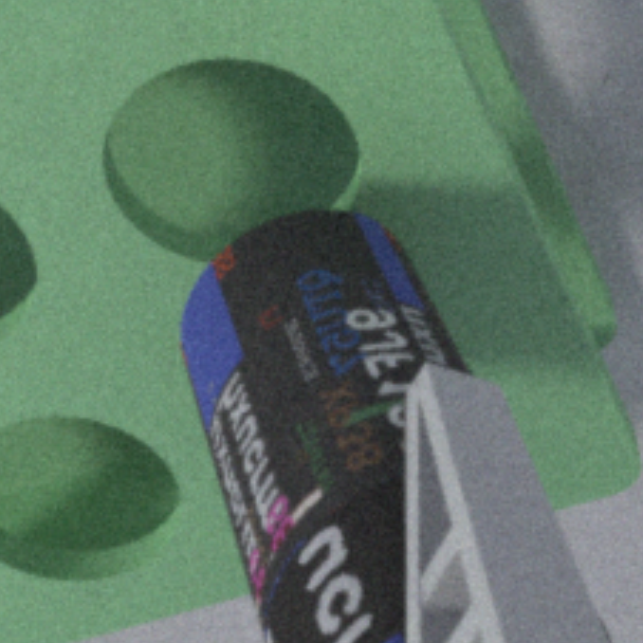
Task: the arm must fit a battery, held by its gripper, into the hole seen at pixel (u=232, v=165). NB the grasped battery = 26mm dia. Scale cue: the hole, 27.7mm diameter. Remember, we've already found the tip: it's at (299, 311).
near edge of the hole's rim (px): (241, 59)
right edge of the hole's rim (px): (360, 177)
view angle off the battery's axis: 42°
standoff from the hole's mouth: 6.3 mm
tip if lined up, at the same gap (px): (226, 206)
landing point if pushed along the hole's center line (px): (302, 268)
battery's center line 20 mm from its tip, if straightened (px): (288, 470)

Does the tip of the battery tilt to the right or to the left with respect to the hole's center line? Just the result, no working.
left

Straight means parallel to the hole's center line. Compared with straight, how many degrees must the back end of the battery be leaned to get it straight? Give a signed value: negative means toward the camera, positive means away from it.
+7°

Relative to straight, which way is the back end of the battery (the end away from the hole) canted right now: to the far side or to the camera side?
Camera side

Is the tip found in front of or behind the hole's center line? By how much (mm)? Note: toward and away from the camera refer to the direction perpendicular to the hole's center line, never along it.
13.3 mm behind

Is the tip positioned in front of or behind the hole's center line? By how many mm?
13.3 mm behind
